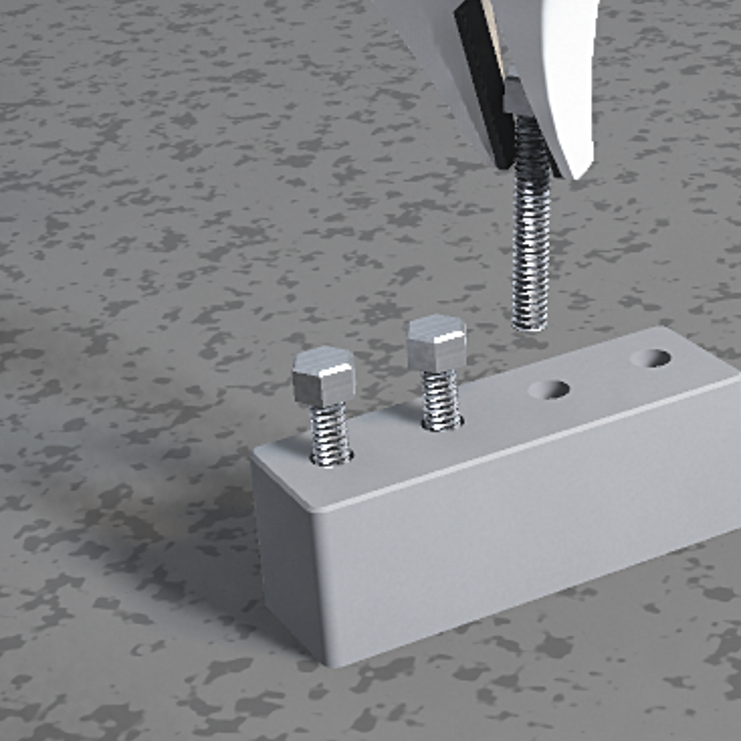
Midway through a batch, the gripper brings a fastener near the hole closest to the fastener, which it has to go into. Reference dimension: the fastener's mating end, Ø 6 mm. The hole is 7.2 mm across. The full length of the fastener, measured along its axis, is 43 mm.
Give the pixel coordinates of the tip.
[529, 326]
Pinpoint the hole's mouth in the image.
[548, 389]
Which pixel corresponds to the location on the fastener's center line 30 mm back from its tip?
[532, 152]
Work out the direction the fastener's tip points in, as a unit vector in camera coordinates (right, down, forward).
[0.00, 0.95, 0.30]
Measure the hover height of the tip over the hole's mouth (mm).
13 mm
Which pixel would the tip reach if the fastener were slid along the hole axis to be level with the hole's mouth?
[534, 400]
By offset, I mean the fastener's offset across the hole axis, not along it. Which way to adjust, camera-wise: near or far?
Far.
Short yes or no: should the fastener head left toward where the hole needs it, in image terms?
No
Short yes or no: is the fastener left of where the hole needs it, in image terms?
Yes
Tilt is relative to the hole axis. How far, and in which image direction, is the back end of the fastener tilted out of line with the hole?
4° to the right
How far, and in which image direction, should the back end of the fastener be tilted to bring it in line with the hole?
4° to the left
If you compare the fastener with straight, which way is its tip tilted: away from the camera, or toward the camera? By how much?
Toward the camera, 2 degrees
